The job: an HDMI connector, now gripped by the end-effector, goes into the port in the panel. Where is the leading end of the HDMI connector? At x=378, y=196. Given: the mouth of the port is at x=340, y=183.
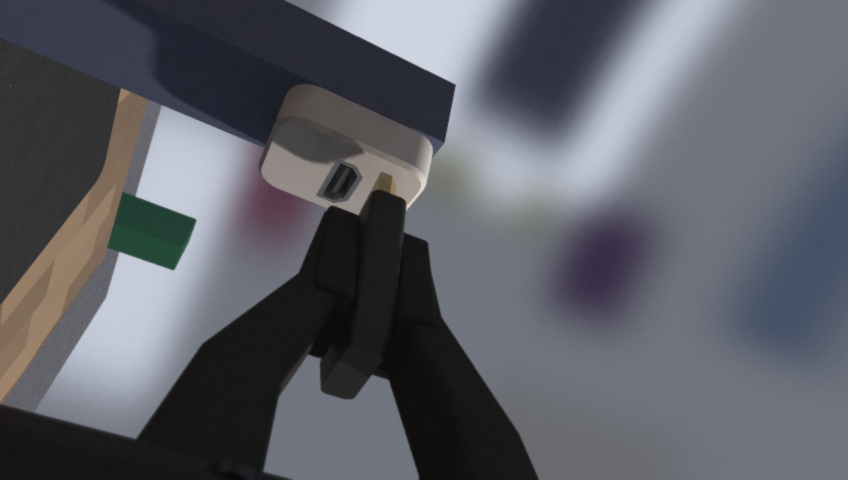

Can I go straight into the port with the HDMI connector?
No. Tilt the HDMI connector's back end 3° left and 13° away from the camera, pivoting on its tip. Twist it 2° clockwise, as seen from its back end. Move the HDMI connector 9 mm left and 6 mm away from the camera. Then slide it straight in.
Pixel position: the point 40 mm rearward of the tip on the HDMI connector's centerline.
x=355, y=340
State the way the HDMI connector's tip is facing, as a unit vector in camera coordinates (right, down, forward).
[0.05, -0.70, 0.71]
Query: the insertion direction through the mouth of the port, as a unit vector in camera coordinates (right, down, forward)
[0.16, -0.82, 0.55]
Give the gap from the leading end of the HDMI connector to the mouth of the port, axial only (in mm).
4 mm
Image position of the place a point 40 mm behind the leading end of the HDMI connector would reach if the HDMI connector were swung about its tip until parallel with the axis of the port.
x=336, y=360
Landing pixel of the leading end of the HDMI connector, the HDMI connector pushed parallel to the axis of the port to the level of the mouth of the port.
x=382, y=181
